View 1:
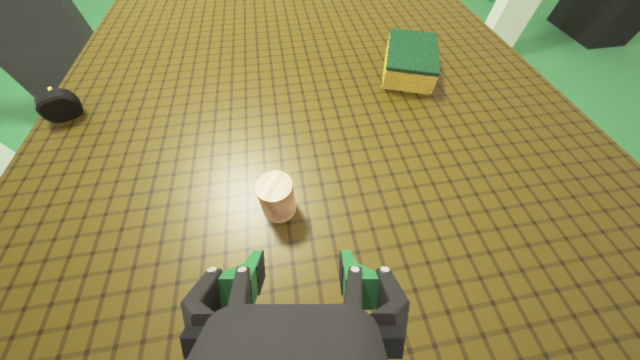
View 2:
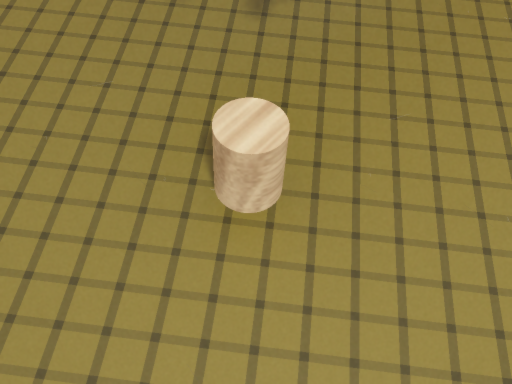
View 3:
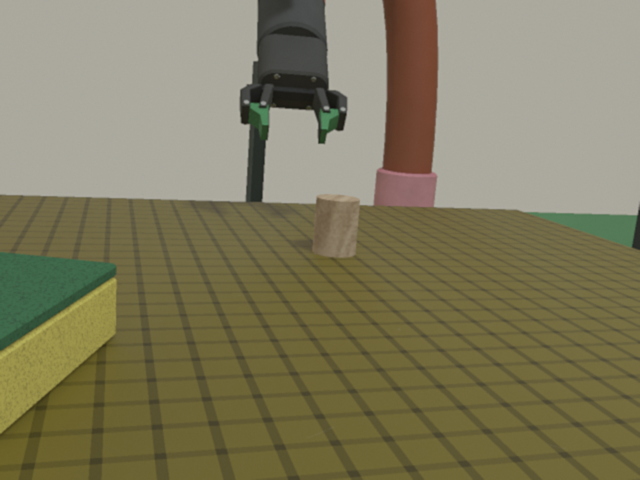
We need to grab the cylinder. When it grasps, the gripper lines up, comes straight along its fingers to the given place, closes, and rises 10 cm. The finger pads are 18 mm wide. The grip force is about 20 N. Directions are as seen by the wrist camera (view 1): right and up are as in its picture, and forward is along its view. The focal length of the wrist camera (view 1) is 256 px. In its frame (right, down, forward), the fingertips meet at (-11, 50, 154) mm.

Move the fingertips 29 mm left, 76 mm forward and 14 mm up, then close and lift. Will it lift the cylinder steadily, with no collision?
No.

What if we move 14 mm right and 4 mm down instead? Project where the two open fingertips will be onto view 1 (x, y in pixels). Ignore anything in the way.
(288, 270) and (363, 270)

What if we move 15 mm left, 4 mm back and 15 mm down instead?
(237, 291) and (314, 291)

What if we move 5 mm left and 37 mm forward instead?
(268, 247) and (328, 247)

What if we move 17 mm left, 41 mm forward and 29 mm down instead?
(253, 284) and (312, 284)

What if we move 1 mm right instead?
(266, 263) and (341, 263)

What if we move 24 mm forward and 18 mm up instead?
(272, 226) and (336, 226)

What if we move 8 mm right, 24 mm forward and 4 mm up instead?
(283, 246) and (348, 246)
